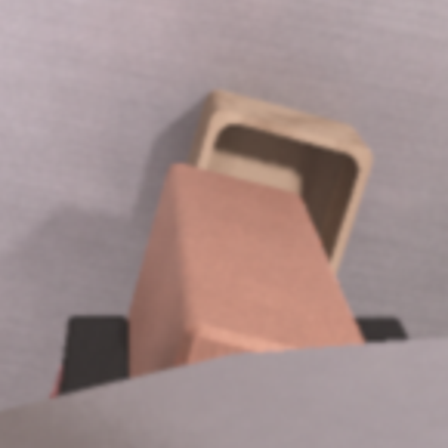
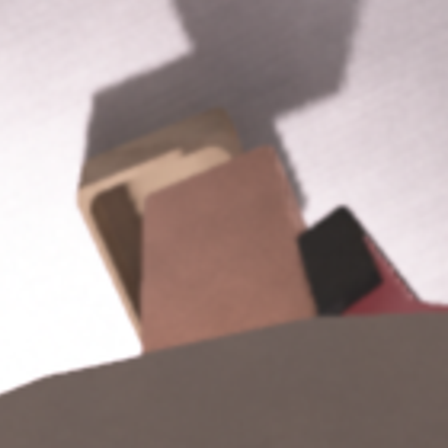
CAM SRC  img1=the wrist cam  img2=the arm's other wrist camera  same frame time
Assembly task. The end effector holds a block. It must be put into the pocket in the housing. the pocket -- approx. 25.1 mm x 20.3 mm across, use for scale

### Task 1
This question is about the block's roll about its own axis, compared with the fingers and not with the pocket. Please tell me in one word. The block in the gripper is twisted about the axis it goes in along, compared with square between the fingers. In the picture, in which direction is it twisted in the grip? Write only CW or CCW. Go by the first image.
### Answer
CW
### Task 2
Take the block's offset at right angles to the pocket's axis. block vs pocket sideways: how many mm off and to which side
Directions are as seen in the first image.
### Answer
7.9 mm, left
